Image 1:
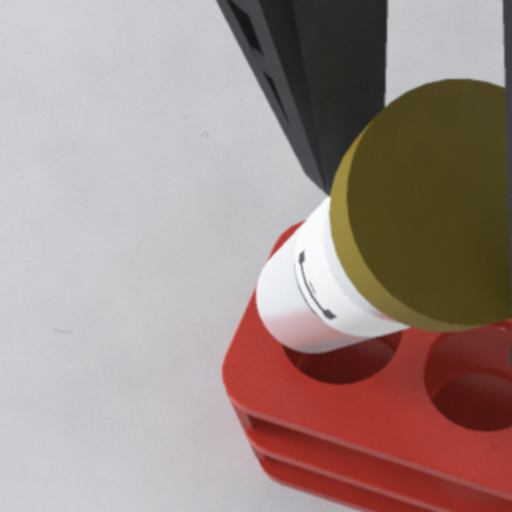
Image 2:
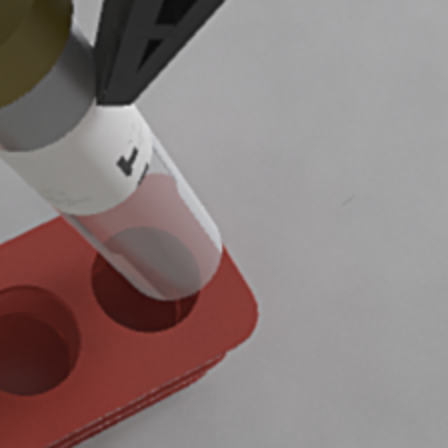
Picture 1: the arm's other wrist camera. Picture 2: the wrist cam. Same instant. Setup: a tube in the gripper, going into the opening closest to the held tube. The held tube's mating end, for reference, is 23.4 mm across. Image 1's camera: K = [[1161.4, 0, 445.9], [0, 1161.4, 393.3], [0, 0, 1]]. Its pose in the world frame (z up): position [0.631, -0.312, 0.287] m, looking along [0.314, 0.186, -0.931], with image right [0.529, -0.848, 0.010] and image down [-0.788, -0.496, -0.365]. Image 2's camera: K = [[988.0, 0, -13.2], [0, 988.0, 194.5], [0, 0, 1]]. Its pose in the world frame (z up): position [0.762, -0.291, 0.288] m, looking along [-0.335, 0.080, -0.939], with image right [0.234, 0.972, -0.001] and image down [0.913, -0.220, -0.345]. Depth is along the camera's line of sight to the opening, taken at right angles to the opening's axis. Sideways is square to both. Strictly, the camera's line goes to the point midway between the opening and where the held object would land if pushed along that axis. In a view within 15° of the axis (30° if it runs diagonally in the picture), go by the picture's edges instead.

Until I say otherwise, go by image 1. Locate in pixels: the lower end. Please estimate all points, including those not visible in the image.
[312, 297]
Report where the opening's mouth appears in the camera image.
[341, 327]
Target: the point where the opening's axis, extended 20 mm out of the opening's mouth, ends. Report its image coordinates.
[333, 286]
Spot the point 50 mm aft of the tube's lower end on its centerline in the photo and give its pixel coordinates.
[358, 269]
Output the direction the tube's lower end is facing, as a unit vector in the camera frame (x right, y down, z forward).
[-0.27, 0.01, 0.96]
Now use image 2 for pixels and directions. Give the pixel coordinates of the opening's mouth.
[145, 278]
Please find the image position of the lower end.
[172, 252]
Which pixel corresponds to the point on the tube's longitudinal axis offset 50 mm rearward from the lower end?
[102, 169]
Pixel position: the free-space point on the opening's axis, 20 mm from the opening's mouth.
[159, 254]
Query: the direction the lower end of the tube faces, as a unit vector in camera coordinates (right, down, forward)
[0.42, 0.36, 0.83]
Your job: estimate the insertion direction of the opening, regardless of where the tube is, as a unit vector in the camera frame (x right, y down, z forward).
[0.00, 0.34, 0.94]
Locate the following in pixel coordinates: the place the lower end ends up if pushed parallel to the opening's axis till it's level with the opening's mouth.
[163, 267]
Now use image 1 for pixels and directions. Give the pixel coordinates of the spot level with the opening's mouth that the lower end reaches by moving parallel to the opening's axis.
[317, 322]
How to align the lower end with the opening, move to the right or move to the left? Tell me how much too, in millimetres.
Right, 4.8 mm
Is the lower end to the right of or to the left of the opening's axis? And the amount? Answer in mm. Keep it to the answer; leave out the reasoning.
Left, 4.8 mm
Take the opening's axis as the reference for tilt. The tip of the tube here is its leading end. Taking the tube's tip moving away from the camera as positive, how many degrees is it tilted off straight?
23°
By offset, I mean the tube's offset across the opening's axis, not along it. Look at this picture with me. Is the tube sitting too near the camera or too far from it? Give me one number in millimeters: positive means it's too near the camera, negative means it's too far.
-2.2 mm
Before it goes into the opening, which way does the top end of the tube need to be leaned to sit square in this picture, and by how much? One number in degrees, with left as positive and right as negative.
10°
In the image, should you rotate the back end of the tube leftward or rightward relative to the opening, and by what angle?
Leftward, 10°
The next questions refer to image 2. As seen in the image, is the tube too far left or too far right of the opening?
Too far right
